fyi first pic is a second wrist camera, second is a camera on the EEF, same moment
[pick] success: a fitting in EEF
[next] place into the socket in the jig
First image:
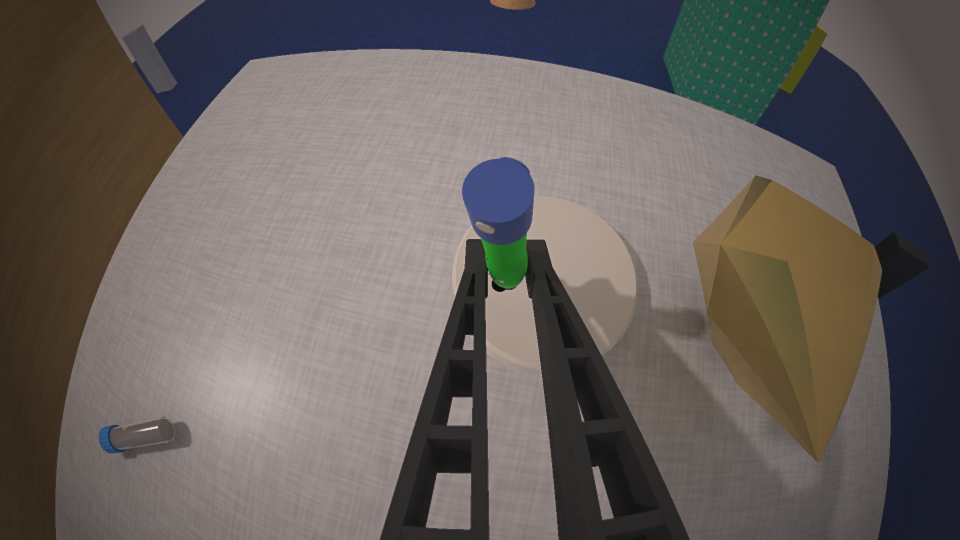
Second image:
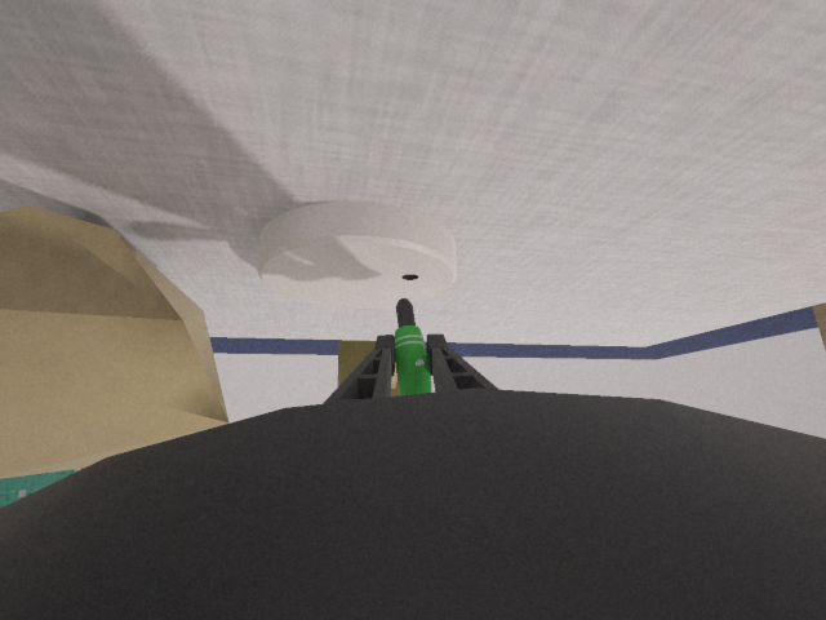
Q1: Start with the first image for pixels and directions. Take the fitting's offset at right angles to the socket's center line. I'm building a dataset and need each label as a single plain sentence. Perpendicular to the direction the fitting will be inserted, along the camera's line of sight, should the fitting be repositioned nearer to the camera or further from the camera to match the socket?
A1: It should be repositioned further from the camera.
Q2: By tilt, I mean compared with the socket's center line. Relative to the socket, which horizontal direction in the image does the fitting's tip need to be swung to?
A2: Left
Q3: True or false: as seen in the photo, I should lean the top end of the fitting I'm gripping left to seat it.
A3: False
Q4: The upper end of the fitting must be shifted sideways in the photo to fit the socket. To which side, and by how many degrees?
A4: Right, 4.2°
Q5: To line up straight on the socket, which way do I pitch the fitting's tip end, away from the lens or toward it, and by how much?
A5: Toward the lens, 11.4°
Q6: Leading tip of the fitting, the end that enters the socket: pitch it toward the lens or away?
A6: Toward the lens
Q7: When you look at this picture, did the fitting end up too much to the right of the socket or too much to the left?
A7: right
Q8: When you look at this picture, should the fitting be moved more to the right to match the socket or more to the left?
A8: left
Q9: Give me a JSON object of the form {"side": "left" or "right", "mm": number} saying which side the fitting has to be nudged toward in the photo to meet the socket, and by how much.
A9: {"side": "left", "mm": 3.3}
